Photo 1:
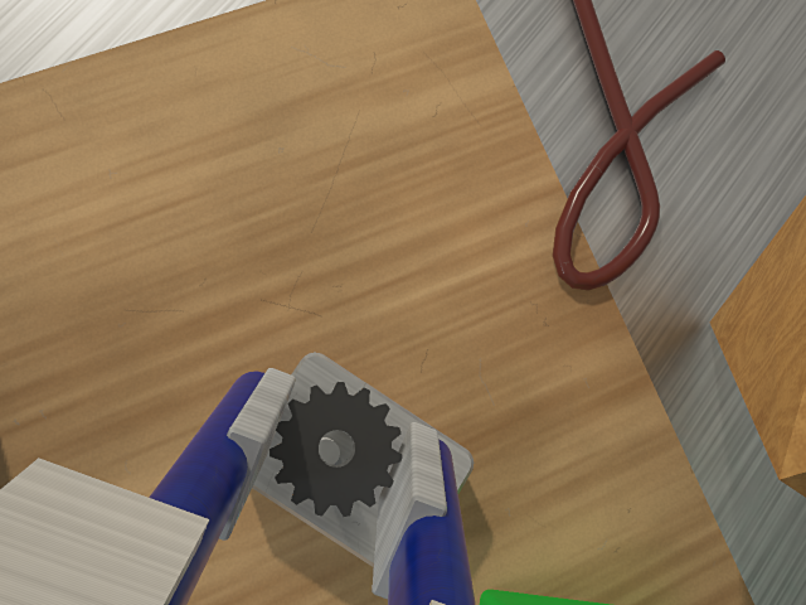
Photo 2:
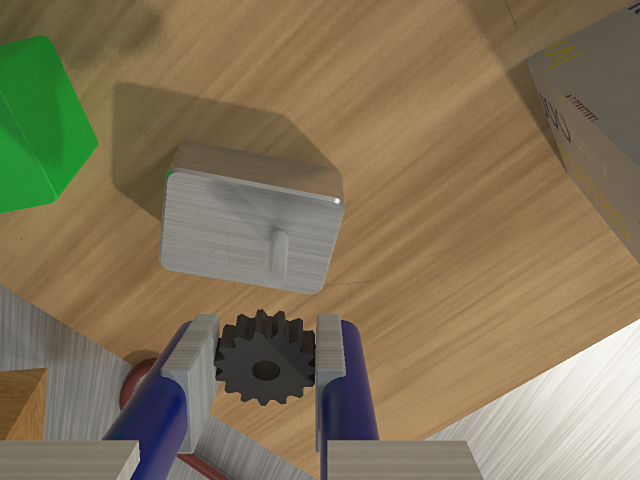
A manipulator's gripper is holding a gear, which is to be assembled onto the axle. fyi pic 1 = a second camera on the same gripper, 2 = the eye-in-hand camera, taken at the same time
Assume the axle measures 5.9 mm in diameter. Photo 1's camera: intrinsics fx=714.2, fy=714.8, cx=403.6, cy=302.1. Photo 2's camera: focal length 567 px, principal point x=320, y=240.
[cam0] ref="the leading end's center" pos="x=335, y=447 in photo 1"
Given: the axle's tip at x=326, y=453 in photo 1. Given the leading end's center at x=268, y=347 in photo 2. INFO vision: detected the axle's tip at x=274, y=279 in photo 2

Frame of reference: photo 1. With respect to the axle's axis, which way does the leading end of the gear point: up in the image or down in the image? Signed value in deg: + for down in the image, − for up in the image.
0

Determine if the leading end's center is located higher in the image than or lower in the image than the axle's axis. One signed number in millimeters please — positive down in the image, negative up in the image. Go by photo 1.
-2.2

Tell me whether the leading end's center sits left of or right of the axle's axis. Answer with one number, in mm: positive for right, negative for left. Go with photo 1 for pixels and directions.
1.0
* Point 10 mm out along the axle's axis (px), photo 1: x=327, y=455
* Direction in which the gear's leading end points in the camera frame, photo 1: [-0.13, 0.16, 0.98]
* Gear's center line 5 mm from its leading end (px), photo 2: x=266, y=363
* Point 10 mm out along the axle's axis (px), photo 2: x=271, y=304
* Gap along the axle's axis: 22.7 mm
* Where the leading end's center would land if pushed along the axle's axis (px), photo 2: x=274, y=286
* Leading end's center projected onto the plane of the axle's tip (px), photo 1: x=331, y=442

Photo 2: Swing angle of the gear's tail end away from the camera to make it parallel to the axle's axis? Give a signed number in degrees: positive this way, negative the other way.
0

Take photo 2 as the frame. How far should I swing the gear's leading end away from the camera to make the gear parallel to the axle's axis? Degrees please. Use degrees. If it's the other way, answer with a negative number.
0
